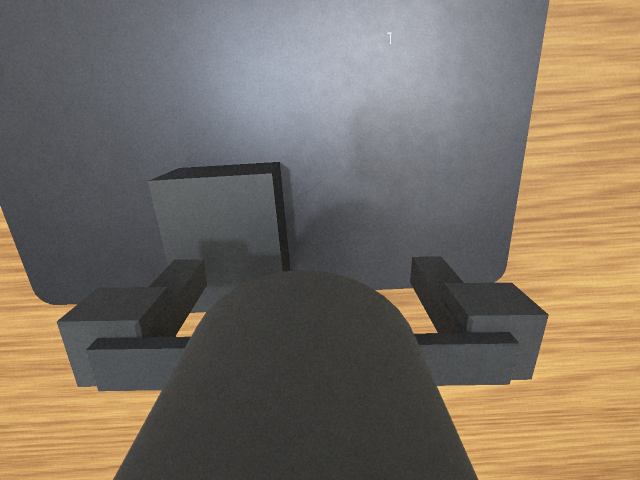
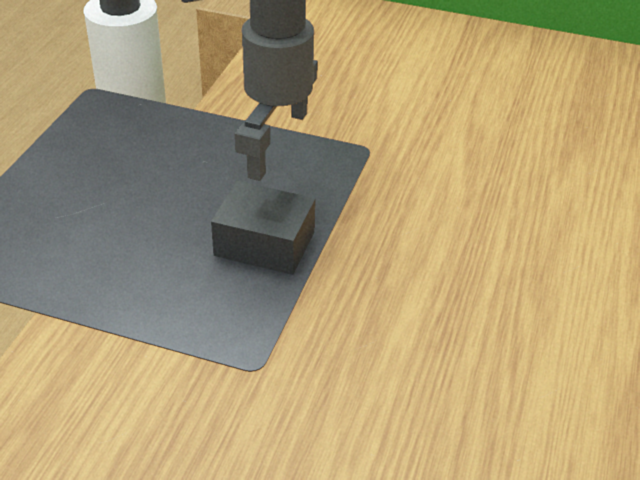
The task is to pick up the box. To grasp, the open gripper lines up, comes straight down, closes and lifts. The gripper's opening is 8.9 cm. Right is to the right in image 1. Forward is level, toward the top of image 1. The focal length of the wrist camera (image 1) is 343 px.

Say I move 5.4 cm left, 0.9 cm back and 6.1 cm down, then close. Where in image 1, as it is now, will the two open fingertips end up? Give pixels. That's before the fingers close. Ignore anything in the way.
[148, 241] and [295, 239]

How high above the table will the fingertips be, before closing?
2.0 cm

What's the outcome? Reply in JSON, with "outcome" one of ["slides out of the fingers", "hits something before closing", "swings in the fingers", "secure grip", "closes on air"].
{"outcome": "secure grip"}

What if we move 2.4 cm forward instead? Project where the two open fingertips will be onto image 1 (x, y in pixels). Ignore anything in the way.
[199, 218] and [415, 216]

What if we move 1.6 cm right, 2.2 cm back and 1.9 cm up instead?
[236, 341] and [456, 338]

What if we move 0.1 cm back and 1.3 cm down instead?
[214, 260] and [402, 258]

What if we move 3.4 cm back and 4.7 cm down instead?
[236, 288] and [384, 286]
